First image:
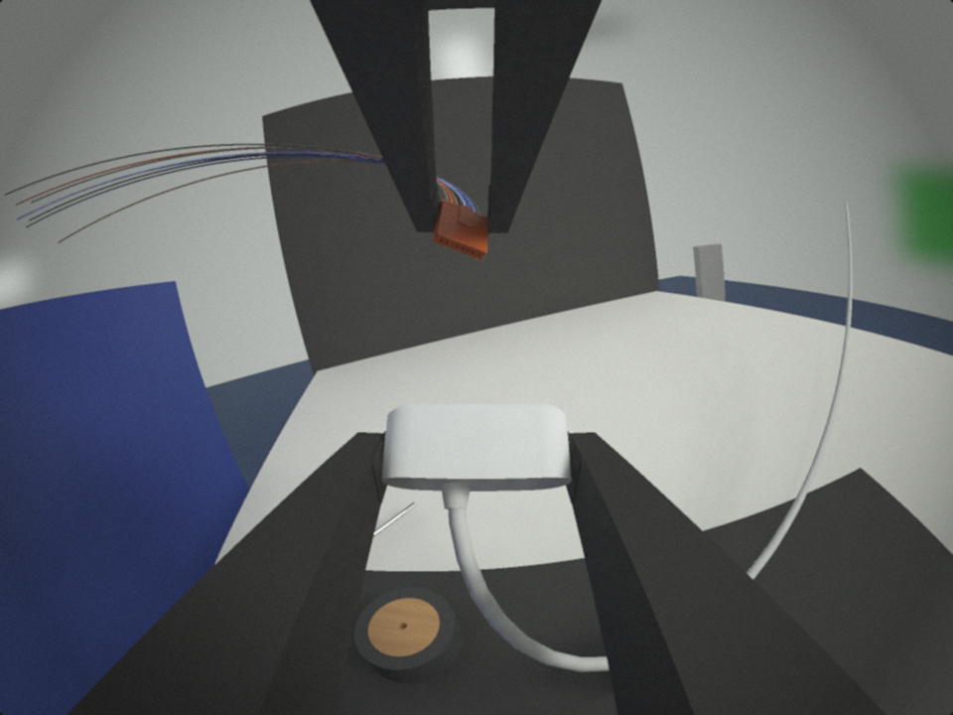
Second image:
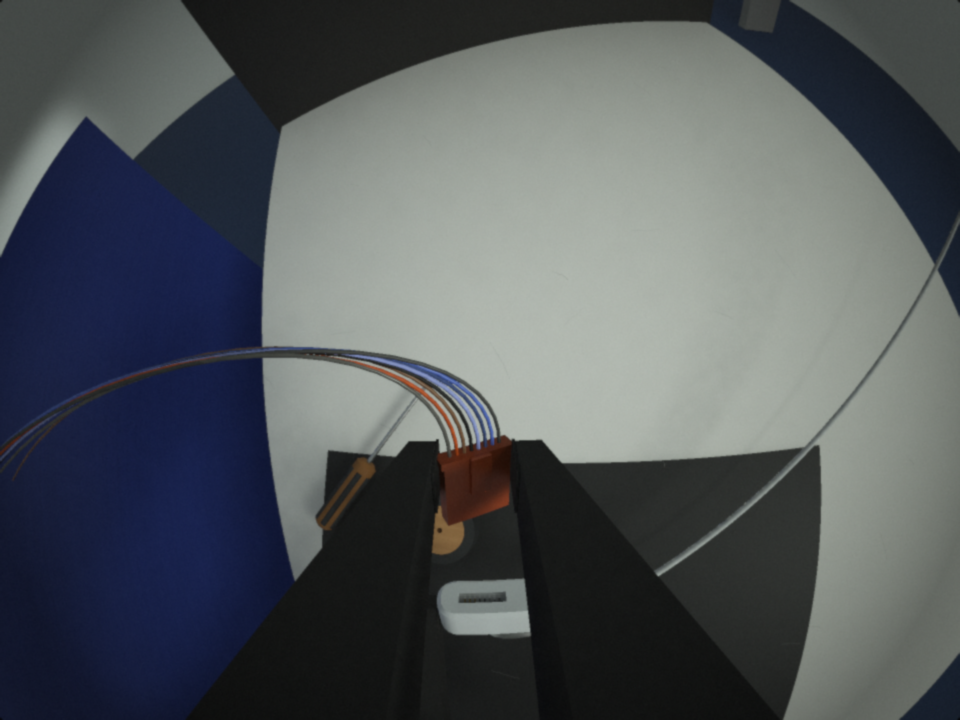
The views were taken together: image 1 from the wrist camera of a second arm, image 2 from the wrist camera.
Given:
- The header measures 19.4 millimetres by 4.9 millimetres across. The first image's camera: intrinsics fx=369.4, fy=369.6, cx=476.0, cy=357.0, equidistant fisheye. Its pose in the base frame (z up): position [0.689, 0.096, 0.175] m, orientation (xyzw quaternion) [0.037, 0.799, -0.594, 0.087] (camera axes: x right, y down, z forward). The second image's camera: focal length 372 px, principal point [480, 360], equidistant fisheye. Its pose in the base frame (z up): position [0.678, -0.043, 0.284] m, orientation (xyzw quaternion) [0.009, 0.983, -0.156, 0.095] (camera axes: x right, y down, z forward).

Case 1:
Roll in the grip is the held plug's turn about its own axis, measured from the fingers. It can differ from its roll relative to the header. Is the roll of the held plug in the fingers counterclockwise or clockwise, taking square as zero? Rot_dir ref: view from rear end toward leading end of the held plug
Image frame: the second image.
Counterclockwise

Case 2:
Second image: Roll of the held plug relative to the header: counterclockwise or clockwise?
Counterclockwise

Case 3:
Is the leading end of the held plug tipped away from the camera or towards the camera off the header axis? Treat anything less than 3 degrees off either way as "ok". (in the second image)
Towards

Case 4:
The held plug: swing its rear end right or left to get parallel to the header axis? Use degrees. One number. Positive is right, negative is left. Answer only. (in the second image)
-2

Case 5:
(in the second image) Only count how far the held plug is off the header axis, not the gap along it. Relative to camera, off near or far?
Near

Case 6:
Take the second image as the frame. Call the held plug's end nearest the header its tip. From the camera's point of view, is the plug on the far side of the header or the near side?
The near side
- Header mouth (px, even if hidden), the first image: [457, 415]
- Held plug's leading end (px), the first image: [460, 247]
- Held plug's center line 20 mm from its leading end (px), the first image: [463, 215]
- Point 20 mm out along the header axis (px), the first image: [458, 350]
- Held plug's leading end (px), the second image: [475, 511]
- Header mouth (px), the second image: [482, 597]
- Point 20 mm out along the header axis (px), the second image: [480, 572]
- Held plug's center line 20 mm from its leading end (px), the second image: [475, 455]
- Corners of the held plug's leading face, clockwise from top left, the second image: [442, 516], [500, 496], [508, 505], [448, 526]
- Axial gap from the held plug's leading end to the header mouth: 59.5 mm
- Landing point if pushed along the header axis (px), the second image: [481, 604]
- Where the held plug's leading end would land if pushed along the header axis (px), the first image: [454, 410]

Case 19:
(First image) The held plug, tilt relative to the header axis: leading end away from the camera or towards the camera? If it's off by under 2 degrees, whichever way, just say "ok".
Towards

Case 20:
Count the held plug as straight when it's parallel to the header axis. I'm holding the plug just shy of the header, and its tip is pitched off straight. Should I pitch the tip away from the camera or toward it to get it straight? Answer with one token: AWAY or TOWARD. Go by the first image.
AWAY

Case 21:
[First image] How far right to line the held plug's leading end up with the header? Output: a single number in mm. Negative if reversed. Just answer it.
0.7
